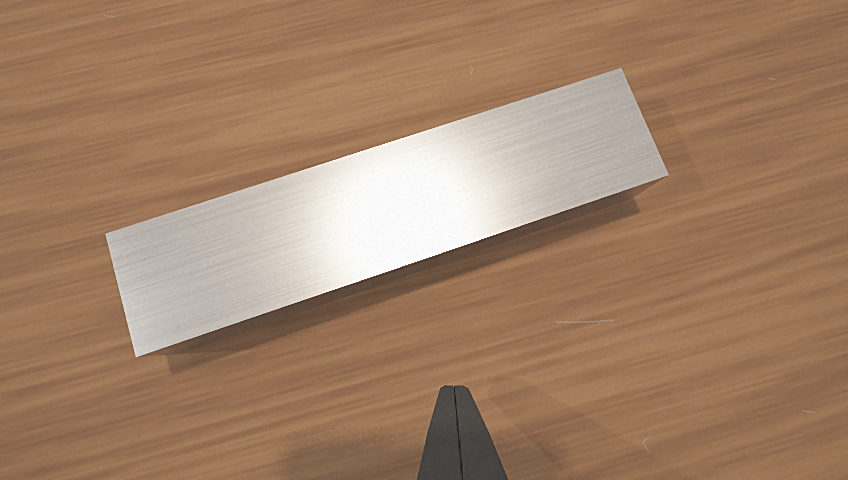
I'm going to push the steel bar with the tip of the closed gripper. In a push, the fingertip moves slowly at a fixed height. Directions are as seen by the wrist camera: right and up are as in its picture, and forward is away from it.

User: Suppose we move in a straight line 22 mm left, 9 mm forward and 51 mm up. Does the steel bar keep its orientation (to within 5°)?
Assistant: No.

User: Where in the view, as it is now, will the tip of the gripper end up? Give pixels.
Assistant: (371, 196)

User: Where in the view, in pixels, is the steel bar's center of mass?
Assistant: (394, 214)
